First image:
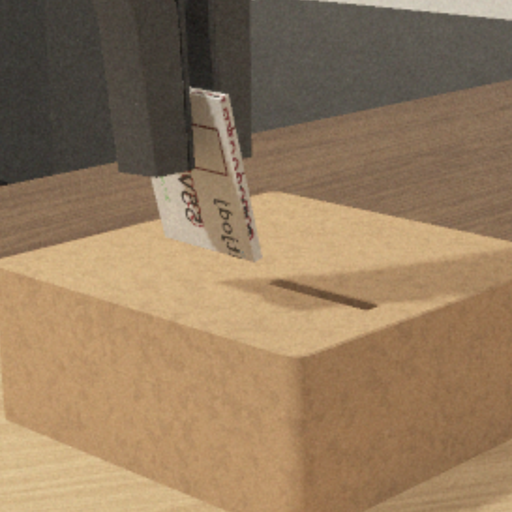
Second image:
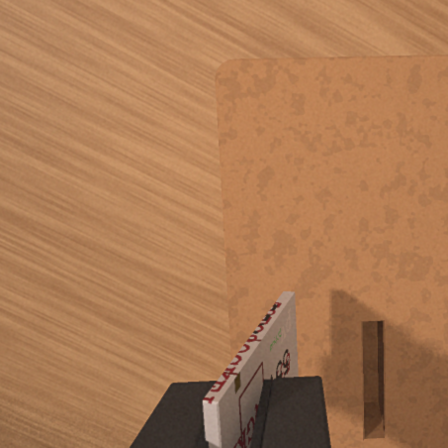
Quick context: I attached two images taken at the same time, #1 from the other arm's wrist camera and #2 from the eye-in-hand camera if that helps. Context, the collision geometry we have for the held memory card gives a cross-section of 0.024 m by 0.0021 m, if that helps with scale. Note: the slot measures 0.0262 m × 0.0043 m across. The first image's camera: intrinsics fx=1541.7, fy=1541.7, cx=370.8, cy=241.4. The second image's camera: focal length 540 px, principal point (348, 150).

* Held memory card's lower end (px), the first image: (212, 247)
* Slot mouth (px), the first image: (322, 293)
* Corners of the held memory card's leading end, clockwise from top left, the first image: (165, 237), (173, 233), (262, 258), (254, 263)
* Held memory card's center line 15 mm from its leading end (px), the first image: (196, 174)
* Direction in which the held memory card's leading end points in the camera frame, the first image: [0.15, 0.88, 0.45]
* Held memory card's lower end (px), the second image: (292, 352)
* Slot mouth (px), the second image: (373, 381)
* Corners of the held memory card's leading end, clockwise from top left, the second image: (284, 290), (295, 291), (300, 412), (289, 411)
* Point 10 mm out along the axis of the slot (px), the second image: (378, 412)
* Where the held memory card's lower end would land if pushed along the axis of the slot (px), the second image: (294, 327)
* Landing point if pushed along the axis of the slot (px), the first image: (214, 299)
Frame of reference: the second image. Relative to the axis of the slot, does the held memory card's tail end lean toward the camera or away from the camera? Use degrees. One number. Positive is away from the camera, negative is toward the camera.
1.0
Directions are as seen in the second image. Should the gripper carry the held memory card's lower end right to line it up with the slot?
Yes
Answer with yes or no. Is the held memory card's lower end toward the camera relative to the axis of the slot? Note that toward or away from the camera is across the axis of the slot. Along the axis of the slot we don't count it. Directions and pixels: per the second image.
Yes
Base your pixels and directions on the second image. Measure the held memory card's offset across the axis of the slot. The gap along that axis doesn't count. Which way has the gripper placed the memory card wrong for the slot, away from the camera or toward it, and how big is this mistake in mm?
Toward the camera, 13.0 mm.
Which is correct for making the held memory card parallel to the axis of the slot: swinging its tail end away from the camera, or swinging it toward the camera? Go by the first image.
Away
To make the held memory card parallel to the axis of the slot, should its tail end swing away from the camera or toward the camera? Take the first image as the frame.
Away
